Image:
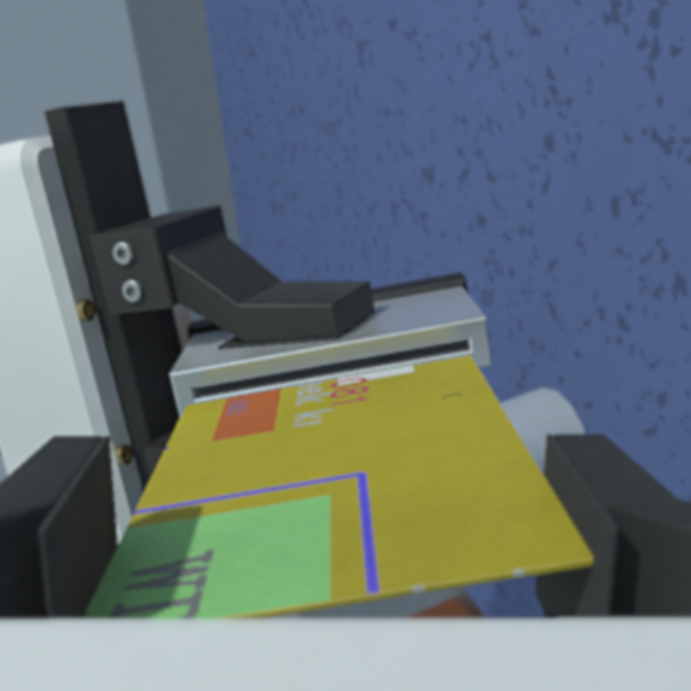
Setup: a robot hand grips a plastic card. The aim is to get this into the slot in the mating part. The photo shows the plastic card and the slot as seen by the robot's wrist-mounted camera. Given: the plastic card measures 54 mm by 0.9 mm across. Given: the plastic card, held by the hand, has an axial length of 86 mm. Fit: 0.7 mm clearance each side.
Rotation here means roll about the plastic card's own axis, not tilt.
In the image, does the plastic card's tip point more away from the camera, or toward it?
Away
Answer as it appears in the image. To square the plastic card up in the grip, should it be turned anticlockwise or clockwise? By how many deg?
10 degrees clockwise
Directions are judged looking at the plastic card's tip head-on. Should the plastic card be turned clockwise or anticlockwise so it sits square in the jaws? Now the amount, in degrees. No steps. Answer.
10 degrees anticlockwise
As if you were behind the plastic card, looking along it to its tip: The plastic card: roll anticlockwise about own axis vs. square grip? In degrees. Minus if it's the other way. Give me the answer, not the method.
+10
